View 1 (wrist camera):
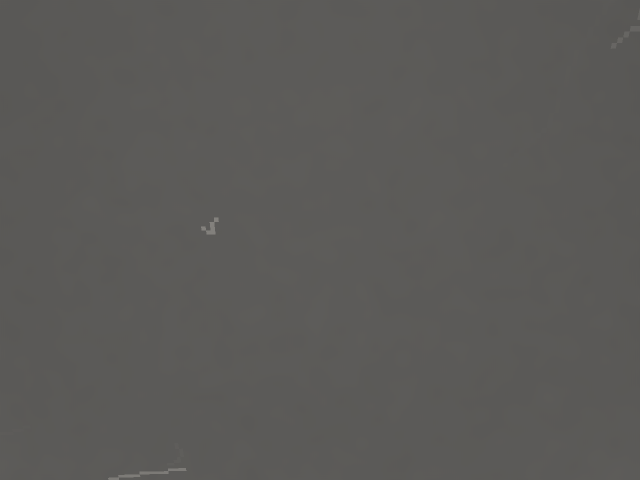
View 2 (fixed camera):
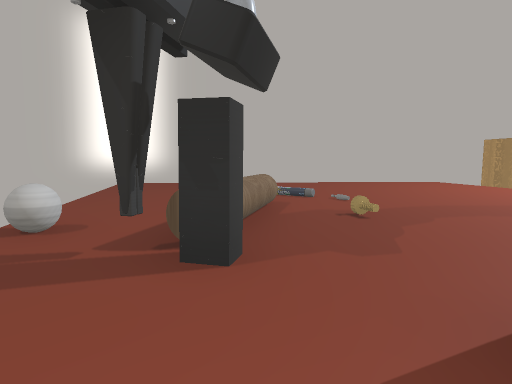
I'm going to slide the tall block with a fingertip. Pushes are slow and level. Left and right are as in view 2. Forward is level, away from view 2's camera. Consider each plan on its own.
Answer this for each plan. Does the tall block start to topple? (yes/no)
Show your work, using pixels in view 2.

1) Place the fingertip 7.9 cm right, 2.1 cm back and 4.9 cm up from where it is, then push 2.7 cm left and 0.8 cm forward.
Center of mass: (212, 181)
Path: (268, 127) to (217, 128)
The push is 7.1 cm up, and the edge of the base is 1.4 cm past the center of mass.
Tipping takes table friction over about 0.2, and most tables have more.
Answer: yes

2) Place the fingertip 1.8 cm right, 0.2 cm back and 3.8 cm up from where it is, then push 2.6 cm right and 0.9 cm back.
Center of mass: (212, 181)
Path: (160, 149) to (202, 149)
The push is 6.0 cm up, and the edge of the base is 1.4 cm past the center of mass.
Tipping takes table friction over about 0.2, and most tables have more.
Answer: yes
